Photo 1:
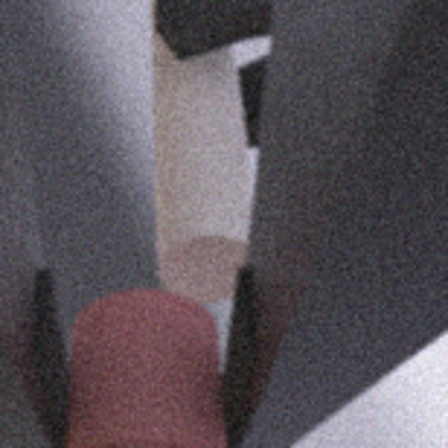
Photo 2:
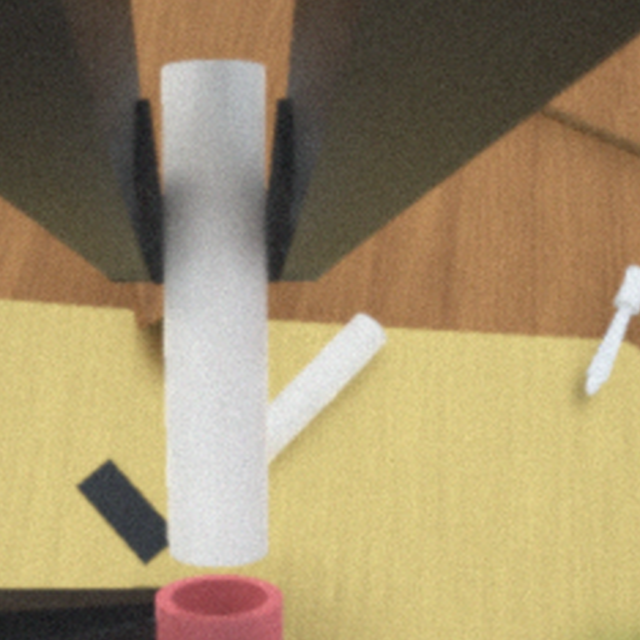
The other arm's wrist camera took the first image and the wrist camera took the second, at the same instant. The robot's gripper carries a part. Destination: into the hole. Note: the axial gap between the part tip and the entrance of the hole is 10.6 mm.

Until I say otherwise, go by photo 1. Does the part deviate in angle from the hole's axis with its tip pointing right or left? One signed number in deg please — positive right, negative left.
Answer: 0
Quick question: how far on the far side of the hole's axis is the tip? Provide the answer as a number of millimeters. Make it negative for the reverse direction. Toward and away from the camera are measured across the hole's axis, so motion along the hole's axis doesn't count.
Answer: -0.3
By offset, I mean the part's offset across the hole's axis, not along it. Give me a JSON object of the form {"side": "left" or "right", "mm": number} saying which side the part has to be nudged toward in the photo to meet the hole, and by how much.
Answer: {"side": "left", "mm": 8.7}
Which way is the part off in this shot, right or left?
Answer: It's off to the right.
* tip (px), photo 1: [209, 270]
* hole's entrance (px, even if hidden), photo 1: [145, 337]
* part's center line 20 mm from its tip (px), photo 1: [202, 167]
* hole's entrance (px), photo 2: [219, 596]
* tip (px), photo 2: [218, 549]
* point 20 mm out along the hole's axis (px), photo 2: [217, 468]
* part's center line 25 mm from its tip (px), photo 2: [216, 371]
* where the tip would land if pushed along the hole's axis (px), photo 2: [219, 619]
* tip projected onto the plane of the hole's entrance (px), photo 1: [213, 333]
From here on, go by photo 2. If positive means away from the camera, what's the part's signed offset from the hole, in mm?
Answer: -8.7 mm
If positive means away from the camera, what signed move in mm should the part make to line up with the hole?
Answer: +8.7 mm
